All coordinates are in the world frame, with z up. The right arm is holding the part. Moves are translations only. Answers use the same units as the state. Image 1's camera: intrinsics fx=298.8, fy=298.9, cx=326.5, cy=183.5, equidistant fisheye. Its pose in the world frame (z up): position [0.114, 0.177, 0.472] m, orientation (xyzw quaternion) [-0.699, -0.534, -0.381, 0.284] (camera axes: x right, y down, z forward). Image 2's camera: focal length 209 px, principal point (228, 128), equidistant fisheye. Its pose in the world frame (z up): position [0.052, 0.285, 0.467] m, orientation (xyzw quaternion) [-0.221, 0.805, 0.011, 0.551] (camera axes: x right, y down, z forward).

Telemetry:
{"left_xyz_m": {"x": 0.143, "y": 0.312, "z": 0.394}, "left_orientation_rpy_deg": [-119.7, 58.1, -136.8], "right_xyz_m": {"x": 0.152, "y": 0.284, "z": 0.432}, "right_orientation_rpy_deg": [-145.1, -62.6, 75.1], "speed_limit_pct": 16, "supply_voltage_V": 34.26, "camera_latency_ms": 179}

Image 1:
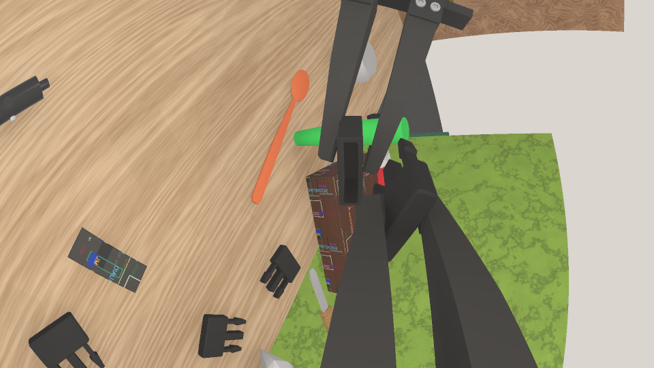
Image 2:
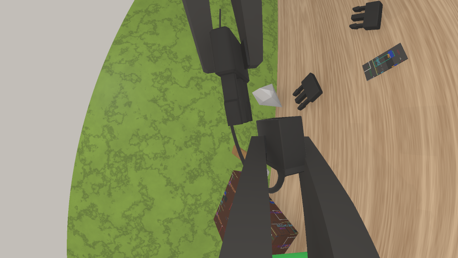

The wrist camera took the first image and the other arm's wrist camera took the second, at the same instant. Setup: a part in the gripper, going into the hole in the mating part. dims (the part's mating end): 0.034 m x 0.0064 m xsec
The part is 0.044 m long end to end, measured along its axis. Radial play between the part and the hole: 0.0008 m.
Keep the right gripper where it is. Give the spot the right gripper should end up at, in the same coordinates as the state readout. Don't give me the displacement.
{"x": 0.152, "y": 0.284, "z": 0.432}
